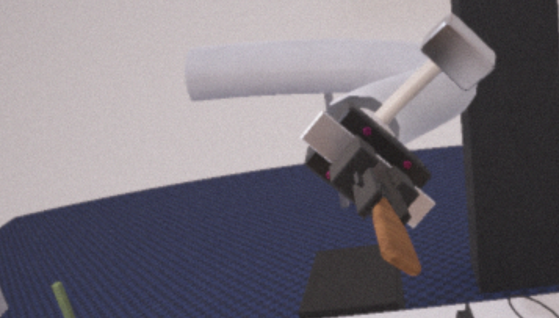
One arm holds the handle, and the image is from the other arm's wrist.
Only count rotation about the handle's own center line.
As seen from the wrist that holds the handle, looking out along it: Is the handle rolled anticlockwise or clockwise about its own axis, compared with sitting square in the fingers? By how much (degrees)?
5° clockwise
